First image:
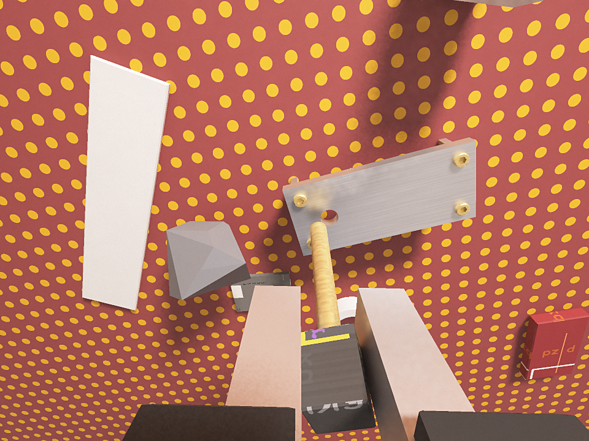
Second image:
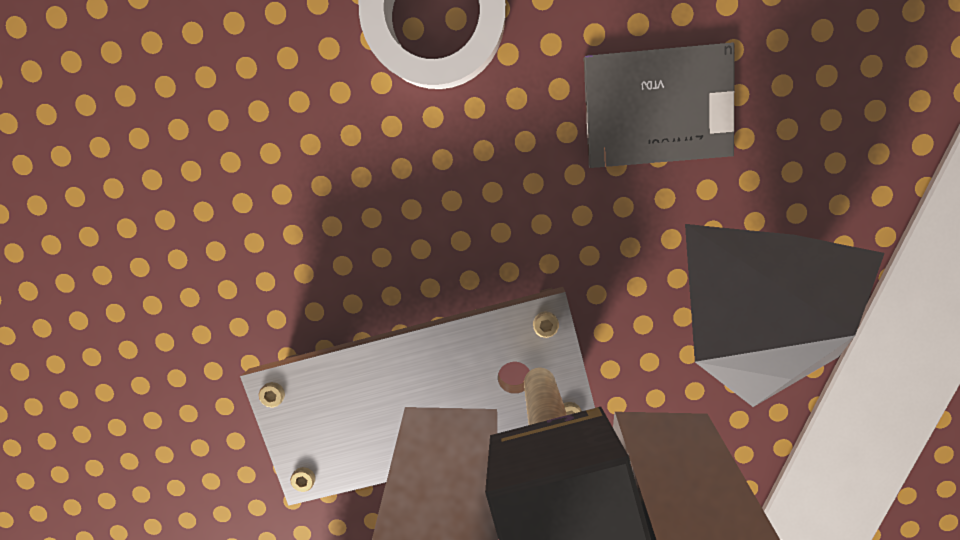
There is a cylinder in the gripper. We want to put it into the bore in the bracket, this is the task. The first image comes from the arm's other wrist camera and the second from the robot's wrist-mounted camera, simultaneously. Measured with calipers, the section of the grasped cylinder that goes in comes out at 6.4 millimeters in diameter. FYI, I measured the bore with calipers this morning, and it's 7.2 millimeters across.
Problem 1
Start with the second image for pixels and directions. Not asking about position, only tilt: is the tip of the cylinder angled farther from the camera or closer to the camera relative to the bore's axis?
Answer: farther

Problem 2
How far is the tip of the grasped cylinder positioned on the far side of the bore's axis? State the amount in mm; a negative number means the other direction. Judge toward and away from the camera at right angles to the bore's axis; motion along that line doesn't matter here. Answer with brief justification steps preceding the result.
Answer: The second image: tip at [539, 383], bore at [514, 377]
The first image: tip at [318, 228], bore at [329, 217]
Let g be the gap along the axis, d the offset away from the second image's camera, and s the offset to the right in the second image
s ≈ 5.0 mm
In the second image it looks 1.3 mm out along the axis: 0.37 g + 0.93 d - 0.05 s = 1.3
In the first image it looks 3.1 mm out along the axis: 0.48 g - 0.87 d - 0.1 s = 3.1
Solving: g = 6.1 mm, d = -0.8 mm
Answer: -0.8

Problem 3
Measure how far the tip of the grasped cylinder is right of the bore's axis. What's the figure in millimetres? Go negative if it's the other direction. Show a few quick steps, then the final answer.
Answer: Tip at [539, 383], bore at [514, 377]
Gap along the axis ≈ 6.2 mm
Pushed straight in, it lands at [537, 371]
Its miss has a component of 23.8 px right
Scale that way ≈ 4.77 px/mm
Offset = 23.8 / 4.77 = 5.0 mm
Answer: 5.0

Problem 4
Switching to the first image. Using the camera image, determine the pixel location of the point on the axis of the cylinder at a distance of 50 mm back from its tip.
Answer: [331, 351]

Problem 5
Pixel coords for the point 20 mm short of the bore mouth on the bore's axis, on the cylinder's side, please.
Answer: [335, 244]

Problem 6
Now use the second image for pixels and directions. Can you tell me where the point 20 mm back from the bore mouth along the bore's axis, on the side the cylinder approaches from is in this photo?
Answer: [517, 419]

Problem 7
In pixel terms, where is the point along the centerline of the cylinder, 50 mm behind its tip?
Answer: [561, 481]

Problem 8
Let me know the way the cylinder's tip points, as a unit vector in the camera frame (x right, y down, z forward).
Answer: [0.04, -0.06, 1.00]

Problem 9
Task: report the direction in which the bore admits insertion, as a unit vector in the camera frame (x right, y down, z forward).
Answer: [0.02, -0.21, 0.98]

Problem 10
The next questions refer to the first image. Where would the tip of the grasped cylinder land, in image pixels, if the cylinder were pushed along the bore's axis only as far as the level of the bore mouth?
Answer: [317, 220]

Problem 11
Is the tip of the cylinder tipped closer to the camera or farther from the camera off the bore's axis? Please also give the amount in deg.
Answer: closer, 9°

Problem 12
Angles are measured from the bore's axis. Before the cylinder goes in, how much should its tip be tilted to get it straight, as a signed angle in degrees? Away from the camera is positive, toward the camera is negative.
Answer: +9°
